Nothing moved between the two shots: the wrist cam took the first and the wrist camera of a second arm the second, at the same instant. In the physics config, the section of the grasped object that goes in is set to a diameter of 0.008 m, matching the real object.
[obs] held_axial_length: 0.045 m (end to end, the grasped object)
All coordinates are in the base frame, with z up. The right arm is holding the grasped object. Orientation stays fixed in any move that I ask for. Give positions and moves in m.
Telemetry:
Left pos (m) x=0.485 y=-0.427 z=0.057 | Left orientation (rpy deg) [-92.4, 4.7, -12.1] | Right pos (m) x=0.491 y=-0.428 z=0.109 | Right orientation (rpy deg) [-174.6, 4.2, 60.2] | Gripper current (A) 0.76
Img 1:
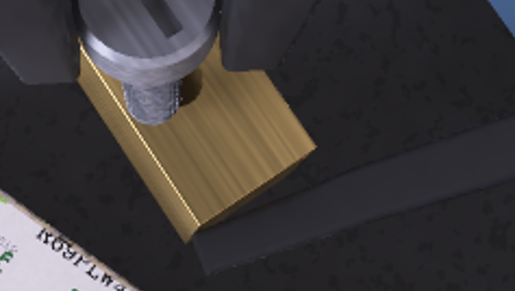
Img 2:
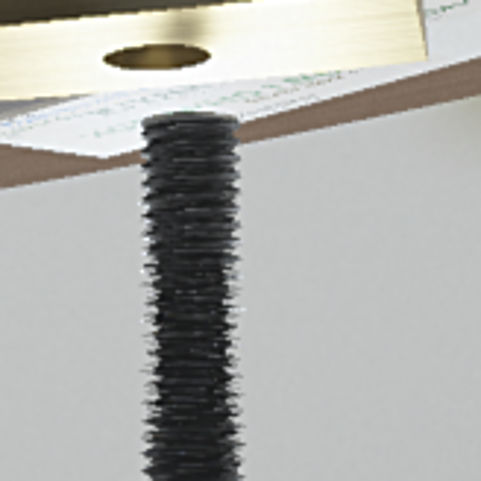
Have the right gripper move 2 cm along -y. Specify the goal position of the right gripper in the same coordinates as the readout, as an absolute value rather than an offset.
x=0.491 y=-0.448 z=0.109
